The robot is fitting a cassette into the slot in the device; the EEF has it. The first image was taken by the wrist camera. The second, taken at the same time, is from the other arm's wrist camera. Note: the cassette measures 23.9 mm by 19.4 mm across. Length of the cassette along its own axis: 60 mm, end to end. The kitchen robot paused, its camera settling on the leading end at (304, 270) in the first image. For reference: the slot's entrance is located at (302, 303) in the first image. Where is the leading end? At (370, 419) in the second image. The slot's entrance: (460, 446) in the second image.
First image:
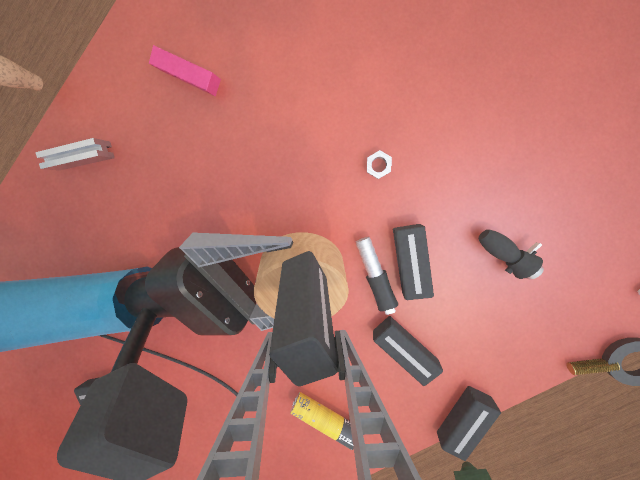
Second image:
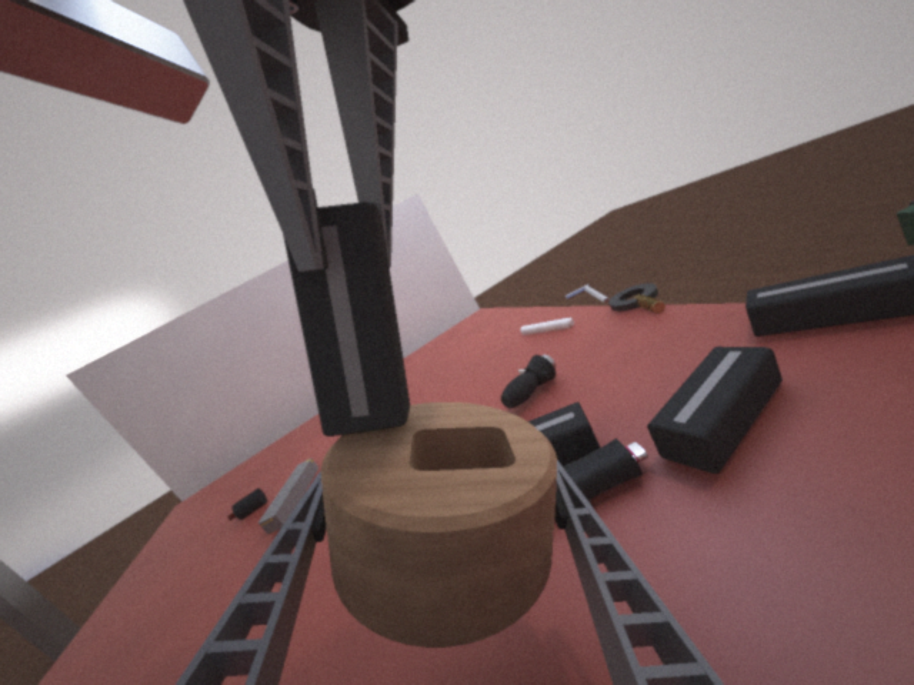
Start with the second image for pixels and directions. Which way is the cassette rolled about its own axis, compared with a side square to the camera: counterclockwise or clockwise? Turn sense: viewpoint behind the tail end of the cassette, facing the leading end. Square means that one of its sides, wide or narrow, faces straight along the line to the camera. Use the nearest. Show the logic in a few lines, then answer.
Across its leading end, its midline runs from (332, 425) to (407, 414)
Square to the camera, that would run from (331, 428) to (406, 411)
So it's rolled about 13° clockwise
Answer: Clockwise
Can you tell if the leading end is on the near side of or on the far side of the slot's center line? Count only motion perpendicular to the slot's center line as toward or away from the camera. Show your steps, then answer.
The second image: leading end at (370, 419), slot at (460, 446)
The first image: leading end at (304, 270), slot at (302, 303)
Let g be the gap along the axis, d the offset away from the second image's camera, and s the offset to the right in the second image
s ≈ -25.2 mm
In the second image it looks 7.9 mm out along the axis: 0.87 g + 0.48 d + 0.07 s = 7.9
In the first image it looks 1.3 mm across the axis (right is positive): 0.85 d + 0.52 s = 1.3
Solving: g = 1.8 mm, d = 16.9 mm
Answer: Far side
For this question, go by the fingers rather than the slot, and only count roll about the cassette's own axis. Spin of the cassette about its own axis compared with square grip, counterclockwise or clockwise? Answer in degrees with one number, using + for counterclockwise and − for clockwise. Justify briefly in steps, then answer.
Across its leading end, its midline runs from (332, 425) to (407, 414)
Square in the fingers, that would run from (340, 418) to (402, 421)
So it's rolled about 26° counterclockwise
Answer: 26
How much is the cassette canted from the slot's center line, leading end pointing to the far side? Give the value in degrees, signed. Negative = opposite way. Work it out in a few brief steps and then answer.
If it were straight, the cassette would be seen about 66° from end-on
It's seen about 70° from end-on
Its tail end leans 70 - 66 = 4° to the far side, so its leading end points to the near side
Answer: -4
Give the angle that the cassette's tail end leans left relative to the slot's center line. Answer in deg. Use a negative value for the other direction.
6
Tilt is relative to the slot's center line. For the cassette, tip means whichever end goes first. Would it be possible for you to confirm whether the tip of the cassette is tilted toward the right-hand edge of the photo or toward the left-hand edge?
It is tilted toward the right-hand edge.
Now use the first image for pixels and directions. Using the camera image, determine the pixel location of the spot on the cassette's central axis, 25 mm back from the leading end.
(304, 300)
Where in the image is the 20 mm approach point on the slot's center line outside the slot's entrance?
(301, 329)
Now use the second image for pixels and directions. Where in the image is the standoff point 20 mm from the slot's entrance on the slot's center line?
(460, 374)
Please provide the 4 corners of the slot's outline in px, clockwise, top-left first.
(413, 429), (502, 426), (519, 467), (407, 471)
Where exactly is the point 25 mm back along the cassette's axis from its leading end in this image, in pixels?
(356, 338)
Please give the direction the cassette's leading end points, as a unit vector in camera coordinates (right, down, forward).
[0.12, 0.98, 0.17]
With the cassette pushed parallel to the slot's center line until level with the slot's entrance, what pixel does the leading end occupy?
(370, 425)
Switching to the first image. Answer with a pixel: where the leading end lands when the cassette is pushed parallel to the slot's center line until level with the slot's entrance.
(304, 268)
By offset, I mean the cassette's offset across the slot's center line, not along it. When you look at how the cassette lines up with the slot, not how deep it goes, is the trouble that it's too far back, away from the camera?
No
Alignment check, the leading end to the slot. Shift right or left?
Left
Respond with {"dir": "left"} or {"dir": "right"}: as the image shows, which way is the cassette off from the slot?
{"dir": "right"}
